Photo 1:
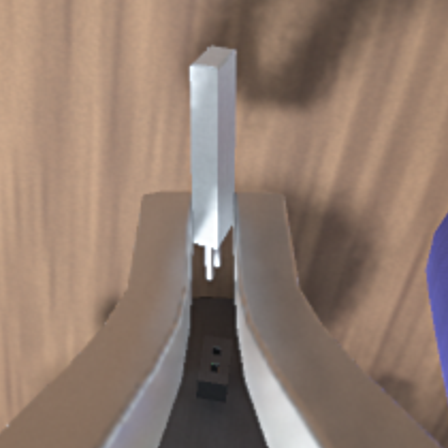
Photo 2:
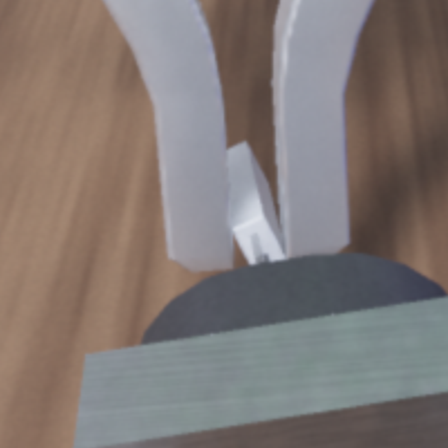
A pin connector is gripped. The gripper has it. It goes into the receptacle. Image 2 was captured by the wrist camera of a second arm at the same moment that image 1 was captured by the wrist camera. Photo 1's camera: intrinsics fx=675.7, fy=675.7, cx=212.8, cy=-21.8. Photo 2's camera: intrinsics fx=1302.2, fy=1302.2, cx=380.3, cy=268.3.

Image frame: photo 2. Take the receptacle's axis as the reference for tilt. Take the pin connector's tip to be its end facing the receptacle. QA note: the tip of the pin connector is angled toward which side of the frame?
Right

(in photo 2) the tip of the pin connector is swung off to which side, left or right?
right

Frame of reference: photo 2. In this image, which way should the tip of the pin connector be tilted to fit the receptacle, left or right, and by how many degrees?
Left, 3.6 degrees

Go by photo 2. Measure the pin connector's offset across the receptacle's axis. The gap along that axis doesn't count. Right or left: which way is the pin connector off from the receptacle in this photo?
It's off to the left.

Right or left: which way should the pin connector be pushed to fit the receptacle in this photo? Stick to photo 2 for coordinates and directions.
It should be pushed to the right.

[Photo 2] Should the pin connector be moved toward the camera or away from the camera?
toward the camera

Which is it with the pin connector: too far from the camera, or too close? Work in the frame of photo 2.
Too far from the camera, 1.7 mm.

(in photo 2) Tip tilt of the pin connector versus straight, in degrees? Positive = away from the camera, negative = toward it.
-11.9°

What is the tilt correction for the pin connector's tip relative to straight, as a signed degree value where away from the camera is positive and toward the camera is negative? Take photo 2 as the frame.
+11.9°
